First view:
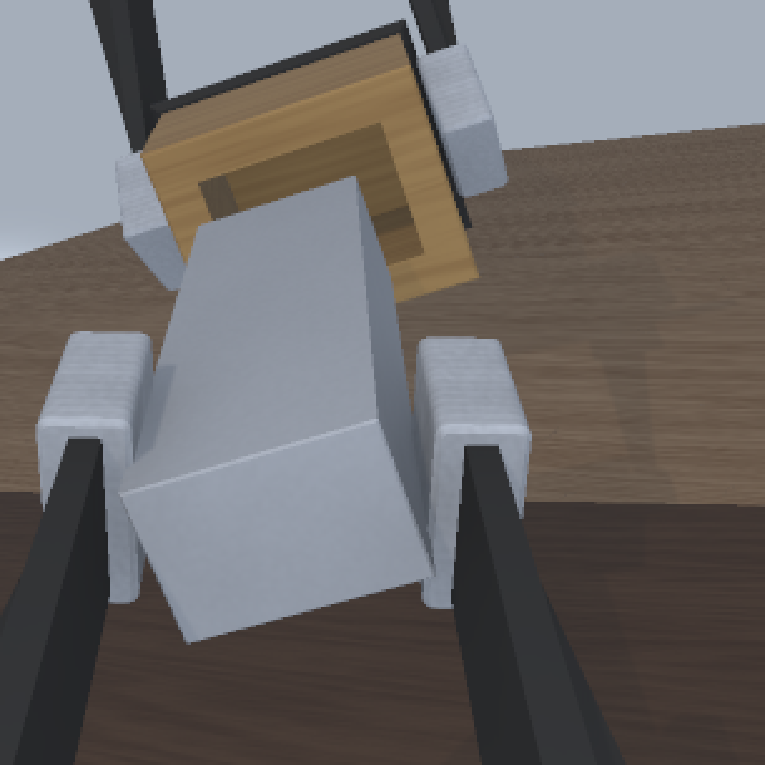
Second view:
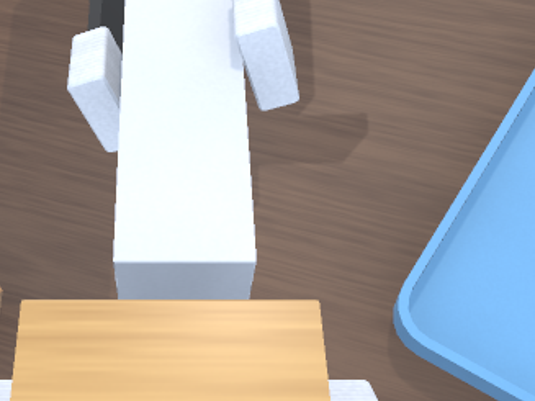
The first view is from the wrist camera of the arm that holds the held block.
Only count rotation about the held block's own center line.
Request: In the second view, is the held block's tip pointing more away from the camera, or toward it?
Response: toward
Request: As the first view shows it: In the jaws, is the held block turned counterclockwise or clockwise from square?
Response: counterclockwise
